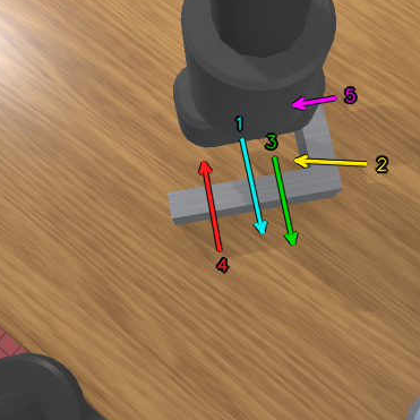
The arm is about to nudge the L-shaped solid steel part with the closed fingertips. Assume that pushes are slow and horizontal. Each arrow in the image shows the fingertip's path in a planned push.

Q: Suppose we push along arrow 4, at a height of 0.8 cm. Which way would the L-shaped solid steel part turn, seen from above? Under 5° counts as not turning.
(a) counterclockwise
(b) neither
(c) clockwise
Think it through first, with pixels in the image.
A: The push goes from (219, 250) to (203, 163).
In the image, it goes mostly up.
The center of mass is at (276, 160).
The push's line passes left of the center of mass.
Pushing up, left of the center of mass, turns it clockwise.
Answer: c
